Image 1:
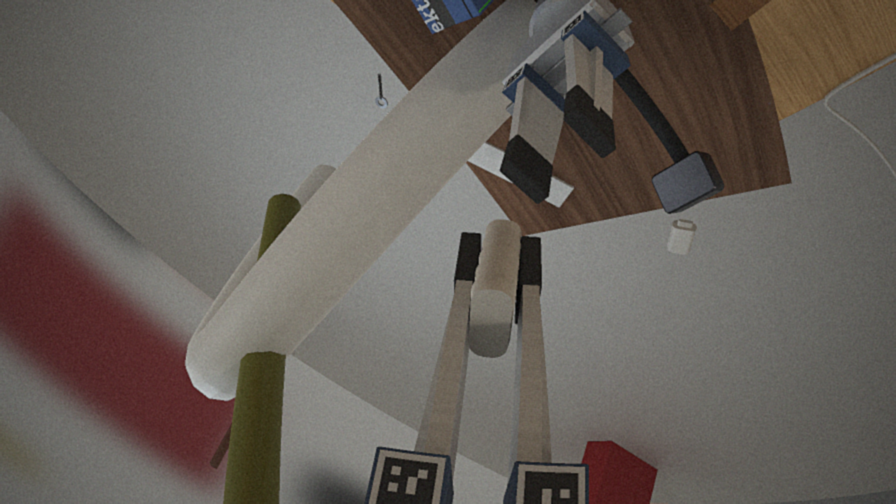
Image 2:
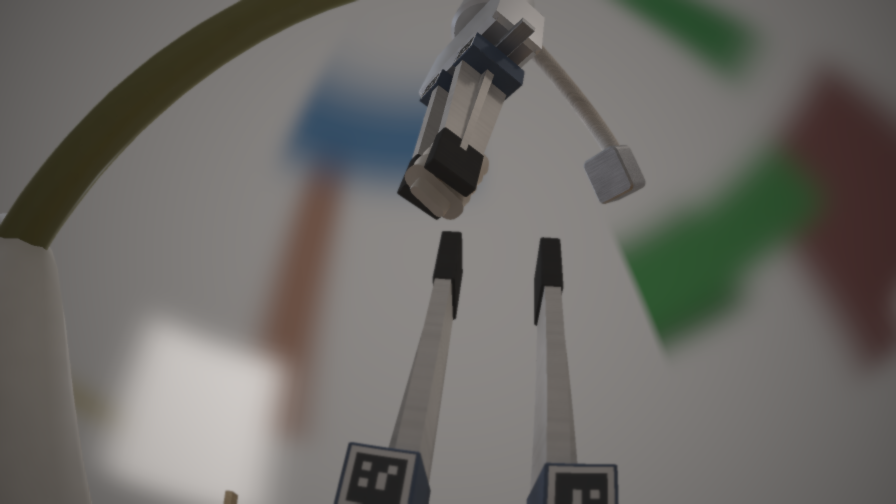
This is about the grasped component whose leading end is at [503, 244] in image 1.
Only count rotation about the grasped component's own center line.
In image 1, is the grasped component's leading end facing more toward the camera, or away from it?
Away
